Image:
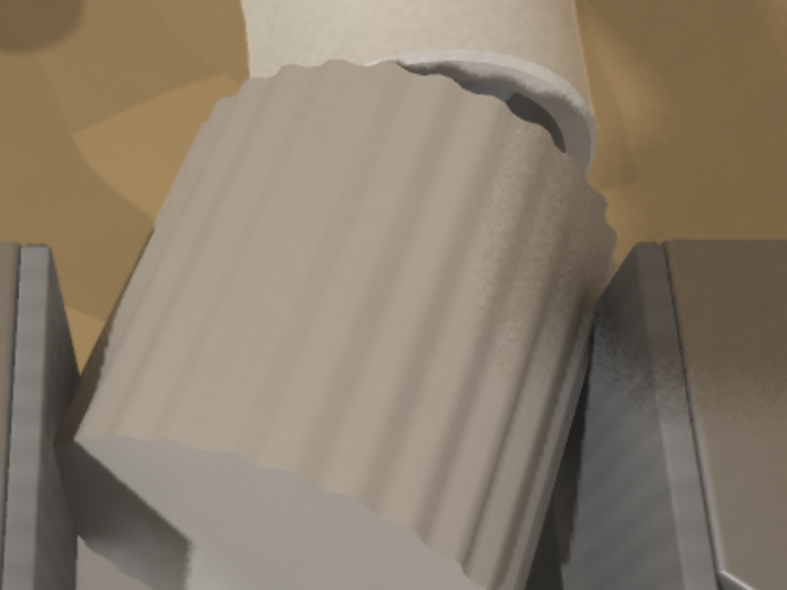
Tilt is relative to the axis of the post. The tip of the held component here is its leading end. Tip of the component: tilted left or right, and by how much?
Right by 20.8°

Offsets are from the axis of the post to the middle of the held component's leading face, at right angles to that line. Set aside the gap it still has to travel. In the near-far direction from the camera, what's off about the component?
It's too near the camera.

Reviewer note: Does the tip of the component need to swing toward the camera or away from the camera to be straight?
The tip needs to swing 4.9° toward the camera.

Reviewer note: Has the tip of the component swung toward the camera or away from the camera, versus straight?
The tip has swung 4.9° away from the camera.

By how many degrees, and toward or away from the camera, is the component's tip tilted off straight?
4.9 degrees, away from the camera.

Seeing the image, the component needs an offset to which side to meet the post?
The right
